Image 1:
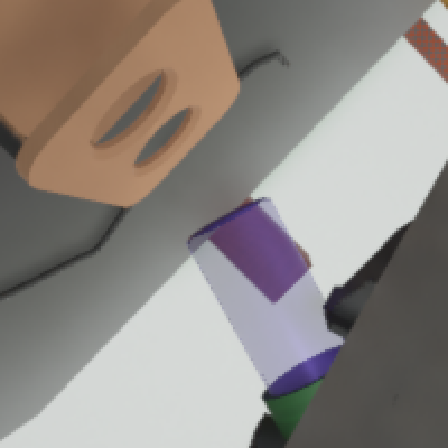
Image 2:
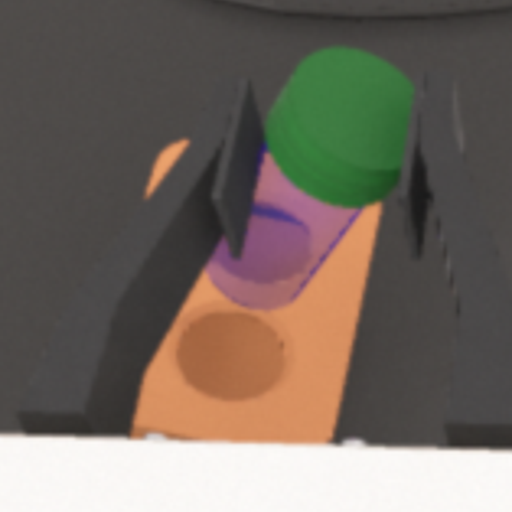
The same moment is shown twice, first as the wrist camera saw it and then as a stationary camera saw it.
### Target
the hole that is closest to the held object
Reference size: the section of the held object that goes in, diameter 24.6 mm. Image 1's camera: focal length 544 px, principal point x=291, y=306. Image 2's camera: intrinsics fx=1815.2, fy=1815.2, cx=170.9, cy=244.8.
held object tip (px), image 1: x=226, y=218
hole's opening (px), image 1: x=135, y=116
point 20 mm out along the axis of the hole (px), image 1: x=192, y=173
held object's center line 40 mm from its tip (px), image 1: x=300, y=353
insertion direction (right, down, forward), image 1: [-0.71, -0.70, -0.08]
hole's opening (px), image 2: x=231, y=350
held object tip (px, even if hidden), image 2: x=251, y=264
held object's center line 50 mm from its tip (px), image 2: x=343, y=133
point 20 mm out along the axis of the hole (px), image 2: x=238, y=300
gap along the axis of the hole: 34.1 mm
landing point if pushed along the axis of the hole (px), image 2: x=239, y=353
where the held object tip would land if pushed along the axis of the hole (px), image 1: x=129, y=121
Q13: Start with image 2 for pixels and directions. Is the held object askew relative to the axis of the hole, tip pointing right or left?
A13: left
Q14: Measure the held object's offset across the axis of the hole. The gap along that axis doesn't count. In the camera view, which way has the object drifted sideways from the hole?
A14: To the right
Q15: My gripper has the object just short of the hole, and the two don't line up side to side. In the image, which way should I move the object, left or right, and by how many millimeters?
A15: Left, 2.0 mm
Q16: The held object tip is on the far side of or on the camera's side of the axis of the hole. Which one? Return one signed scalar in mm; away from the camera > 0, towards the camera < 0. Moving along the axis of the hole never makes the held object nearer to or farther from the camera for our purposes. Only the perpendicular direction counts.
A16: -0.4
